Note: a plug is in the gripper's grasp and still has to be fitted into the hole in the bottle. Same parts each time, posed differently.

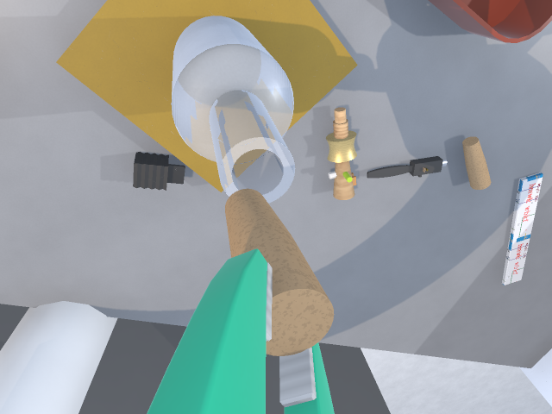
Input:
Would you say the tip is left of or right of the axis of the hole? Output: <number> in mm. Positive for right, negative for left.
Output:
-6.0

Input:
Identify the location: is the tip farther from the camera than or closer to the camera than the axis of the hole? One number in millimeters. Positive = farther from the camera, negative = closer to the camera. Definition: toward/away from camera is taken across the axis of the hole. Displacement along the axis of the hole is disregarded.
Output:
2.7
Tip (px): (245, 207)
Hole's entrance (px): (257, 173)

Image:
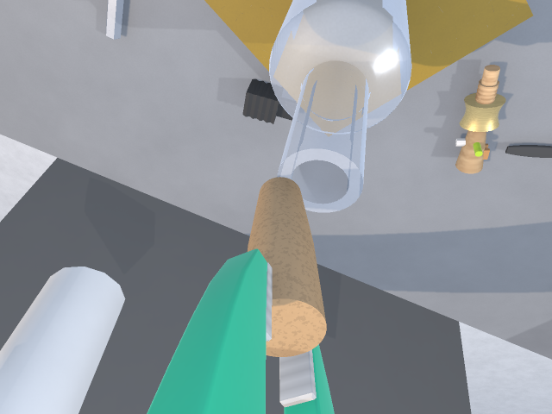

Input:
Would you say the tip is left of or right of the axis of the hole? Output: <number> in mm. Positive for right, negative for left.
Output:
-9.3

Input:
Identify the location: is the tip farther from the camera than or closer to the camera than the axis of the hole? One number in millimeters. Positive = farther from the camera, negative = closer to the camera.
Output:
5.6
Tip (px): (280, 195)
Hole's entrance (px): (319, 183)

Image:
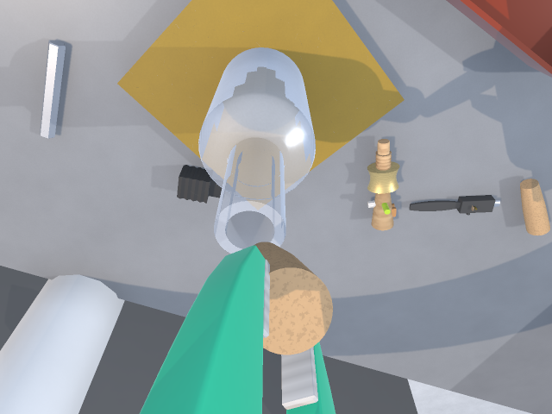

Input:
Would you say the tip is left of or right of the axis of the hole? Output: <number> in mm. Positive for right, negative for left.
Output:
4.8

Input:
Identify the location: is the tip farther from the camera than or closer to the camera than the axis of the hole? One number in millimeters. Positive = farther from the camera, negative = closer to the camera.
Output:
1.0
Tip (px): (264, 261)
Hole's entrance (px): (249, 231)

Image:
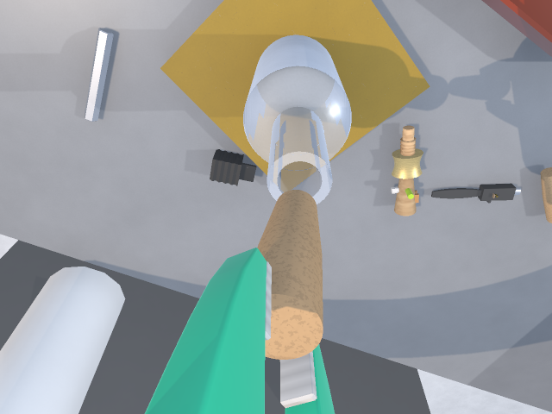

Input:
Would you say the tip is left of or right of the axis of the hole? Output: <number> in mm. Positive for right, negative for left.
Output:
-1.3

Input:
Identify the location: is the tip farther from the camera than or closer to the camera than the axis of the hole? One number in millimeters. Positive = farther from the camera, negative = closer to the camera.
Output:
-6.9
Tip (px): (296, 208)
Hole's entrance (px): (299, 181)

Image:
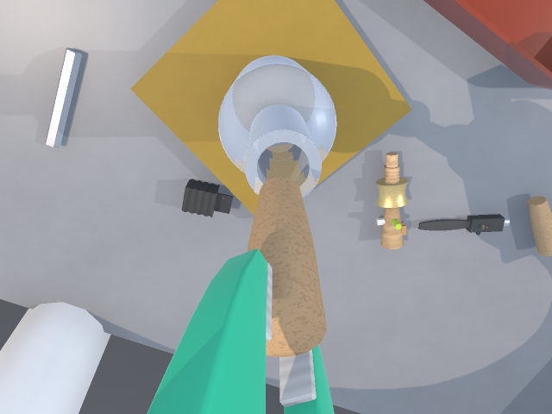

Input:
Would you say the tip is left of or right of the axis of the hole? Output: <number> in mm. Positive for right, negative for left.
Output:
-1.7

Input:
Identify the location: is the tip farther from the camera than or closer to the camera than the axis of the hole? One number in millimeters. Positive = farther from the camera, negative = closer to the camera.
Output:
3.9
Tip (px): (280, 195)
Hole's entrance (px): (283, 168)
